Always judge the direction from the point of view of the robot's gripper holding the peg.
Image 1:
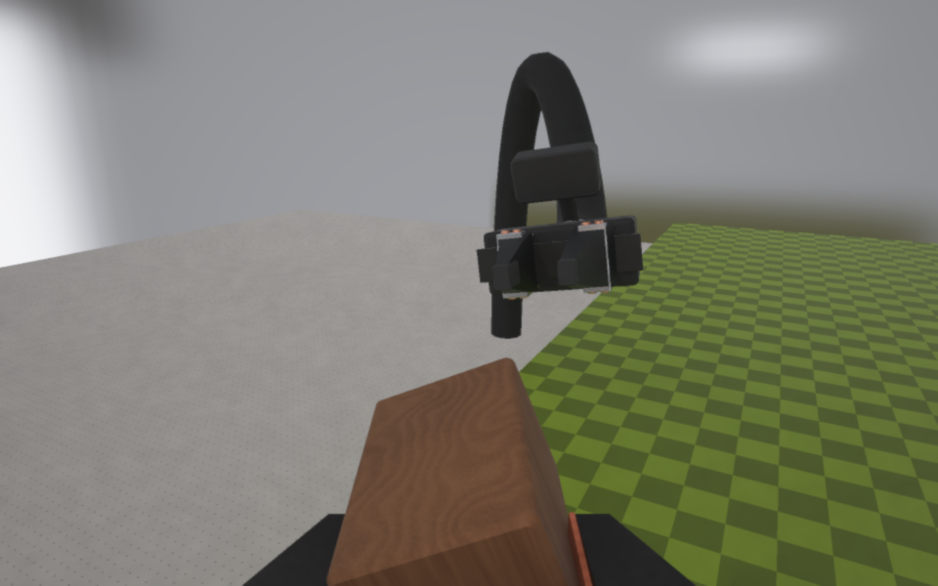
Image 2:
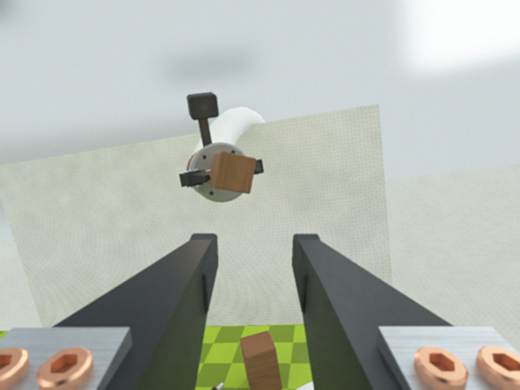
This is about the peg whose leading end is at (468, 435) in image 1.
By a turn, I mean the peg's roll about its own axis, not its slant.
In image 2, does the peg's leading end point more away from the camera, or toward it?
Toward
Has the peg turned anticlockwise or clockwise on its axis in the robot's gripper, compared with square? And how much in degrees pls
21° anticlockwise
